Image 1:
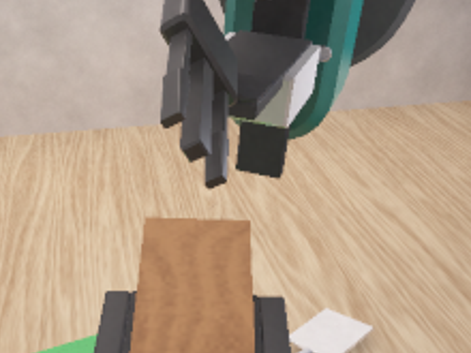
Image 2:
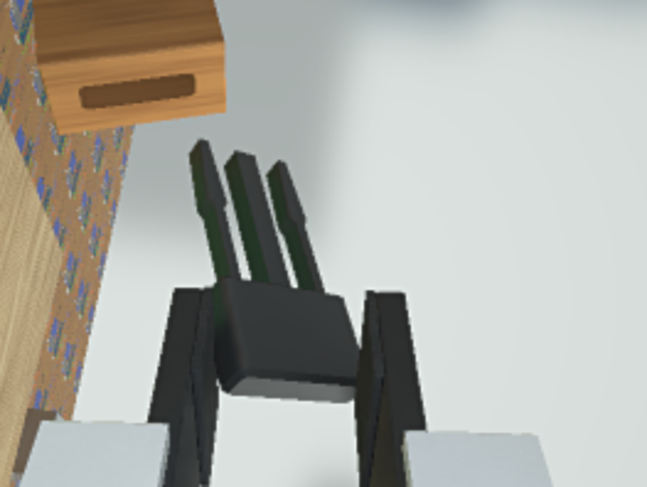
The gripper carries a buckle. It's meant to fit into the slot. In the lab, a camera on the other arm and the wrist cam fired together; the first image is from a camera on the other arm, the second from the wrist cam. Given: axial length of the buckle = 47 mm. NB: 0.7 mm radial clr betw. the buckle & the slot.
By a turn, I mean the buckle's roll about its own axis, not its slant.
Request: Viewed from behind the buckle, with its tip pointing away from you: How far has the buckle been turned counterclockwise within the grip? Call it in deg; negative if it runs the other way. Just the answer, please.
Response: -33.1

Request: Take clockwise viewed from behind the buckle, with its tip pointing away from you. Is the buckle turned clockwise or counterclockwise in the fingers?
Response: clockwise
